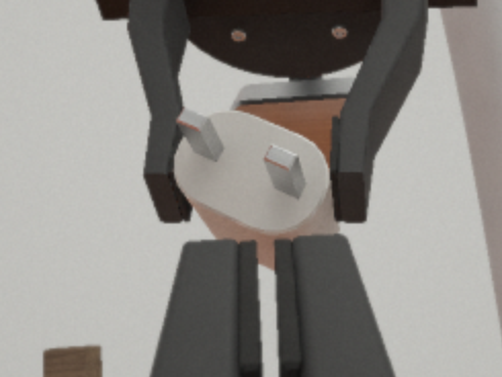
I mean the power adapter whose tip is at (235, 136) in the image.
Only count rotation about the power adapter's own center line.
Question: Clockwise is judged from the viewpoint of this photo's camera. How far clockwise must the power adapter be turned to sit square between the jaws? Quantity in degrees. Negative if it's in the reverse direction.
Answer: -25

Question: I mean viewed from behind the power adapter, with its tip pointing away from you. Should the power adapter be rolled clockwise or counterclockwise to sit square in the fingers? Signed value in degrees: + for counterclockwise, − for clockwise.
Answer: -25
